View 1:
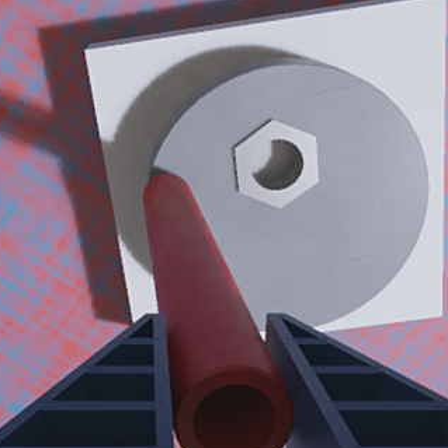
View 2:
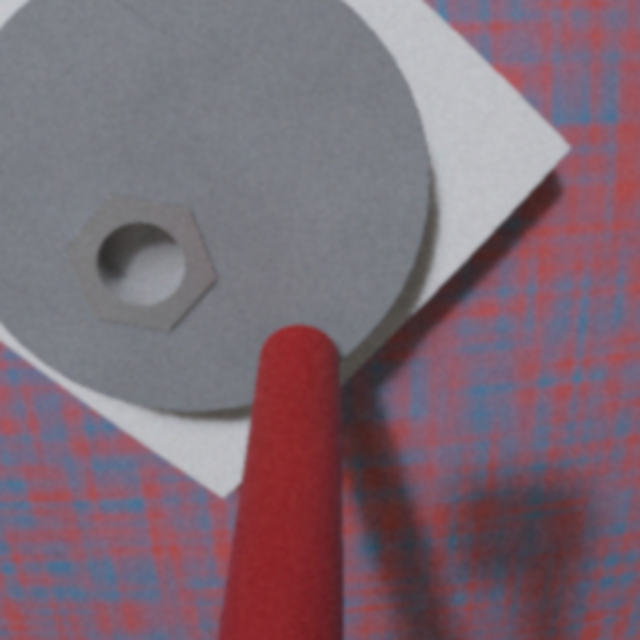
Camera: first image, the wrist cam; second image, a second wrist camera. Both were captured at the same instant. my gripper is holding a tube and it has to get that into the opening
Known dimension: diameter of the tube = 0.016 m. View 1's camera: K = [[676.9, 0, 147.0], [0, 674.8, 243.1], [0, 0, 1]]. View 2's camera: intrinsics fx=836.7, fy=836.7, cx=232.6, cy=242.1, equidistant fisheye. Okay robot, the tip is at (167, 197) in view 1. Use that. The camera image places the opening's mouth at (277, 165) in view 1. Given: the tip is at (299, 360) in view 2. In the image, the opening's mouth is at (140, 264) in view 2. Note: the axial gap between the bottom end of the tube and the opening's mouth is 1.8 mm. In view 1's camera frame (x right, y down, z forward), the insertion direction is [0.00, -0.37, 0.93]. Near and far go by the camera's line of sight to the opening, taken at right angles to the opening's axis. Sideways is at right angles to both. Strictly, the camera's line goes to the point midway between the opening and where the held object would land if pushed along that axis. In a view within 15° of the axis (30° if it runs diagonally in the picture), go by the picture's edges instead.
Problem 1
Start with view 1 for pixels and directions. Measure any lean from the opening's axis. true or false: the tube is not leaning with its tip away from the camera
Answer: false
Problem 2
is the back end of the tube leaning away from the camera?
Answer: no
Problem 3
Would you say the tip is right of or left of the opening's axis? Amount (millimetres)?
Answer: 36.4 mm left
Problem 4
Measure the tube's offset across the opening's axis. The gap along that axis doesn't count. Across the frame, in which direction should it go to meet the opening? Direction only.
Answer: right
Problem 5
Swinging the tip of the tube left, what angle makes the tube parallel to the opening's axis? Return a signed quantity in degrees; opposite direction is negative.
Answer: -3.9
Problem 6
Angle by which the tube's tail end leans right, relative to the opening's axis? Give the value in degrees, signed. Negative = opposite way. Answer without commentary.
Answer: 3.9
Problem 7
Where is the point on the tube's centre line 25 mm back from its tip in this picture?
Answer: (172, 216)
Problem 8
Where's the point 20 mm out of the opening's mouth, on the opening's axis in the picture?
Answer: (289, 182)
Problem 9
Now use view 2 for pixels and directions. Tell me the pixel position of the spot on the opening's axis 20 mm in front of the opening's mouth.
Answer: (127, 307)
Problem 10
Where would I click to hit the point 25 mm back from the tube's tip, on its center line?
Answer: (295, 431)
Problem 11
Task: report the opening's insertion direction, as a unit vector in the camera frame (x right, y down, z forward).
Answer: [0.00, -0.34, 0.94]
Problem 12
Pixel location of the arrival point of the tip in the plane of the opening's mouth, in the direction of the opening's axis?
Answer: (298, 356)
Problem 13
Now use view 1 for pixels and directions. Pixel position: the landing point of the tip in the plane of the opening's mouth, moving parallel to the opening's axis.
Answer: (167, 195)
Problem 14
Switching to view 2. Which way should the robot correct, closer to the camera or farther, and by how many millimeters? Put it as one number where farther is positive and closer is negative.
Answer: -18.3 mm
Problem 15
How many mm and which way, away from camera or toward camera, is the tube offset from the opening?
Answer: 18.3 mm away from the camera.
